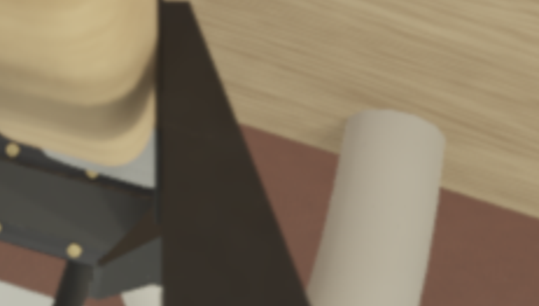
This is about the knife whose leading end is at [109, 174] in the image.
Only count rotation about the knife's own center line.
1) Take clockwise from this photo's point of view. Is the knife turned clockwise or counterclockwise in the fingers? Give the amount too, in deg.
clockwise, 15 degrees
